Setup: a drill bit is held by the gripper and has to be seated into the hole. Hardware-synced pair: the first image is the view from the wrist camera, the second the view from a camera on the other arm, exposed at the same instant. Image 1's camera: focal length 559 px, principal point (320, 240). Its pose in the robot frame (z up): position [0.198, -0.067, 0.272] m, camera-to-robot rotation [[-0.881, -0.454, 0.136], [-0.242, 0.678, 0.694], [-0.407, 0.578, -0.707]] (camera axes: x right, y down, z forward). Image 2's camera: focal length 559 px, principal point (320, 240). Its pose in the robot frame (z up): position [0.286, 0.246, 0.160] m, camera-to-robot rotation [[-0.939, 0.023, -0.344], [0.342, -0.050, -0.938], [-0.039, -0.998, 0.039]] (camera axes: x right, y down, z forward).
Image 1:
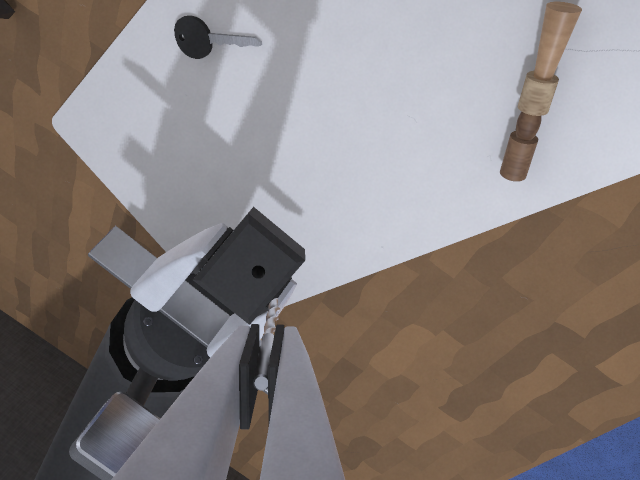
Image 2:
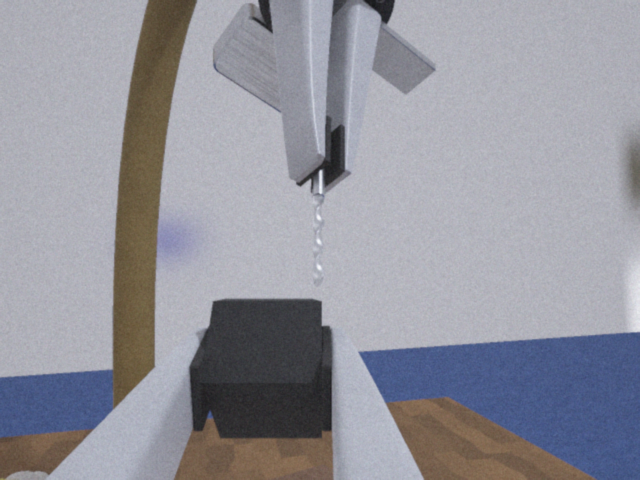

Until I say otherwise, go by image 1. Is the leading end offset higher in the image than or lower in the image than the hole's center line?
lower
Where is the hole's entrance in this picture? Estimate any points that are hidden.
(258, 272)
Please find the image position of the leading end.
(274, 303)
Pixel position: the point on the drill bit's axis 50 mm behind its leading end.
(265, 357)
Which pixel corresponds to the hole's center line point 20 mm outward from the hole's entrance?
(253, 285)
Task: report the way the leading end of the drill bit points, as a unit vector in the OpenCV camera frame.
[-0.03, -0.17, 0.98]
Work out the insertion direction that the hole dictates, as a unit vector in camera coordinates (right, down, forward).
[-0.03, -0.17, 0.98]
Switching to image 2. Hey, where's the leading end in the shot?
(318, 283)
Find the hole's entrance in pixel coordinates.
(283, 332)
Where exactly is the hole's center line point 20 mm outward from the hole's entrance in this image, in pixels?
(285, 275)
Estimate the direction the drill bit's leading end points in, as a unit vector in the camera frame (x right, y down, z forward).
[0.00, 0.76, -0.65]
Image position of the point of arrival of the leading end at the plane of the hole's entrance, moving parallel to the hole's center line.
(318, 329)
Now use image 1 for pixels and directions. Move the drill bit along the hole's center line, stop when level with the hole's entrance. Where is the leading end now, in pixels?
(276, 291)
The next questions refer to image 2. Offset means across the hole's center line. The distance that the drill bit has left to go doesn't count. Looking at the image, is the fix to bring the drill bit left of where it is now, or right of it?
The fix is to bring it left.
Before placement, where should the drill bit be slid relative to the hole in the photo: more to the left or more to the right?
It should be slid more to the left.
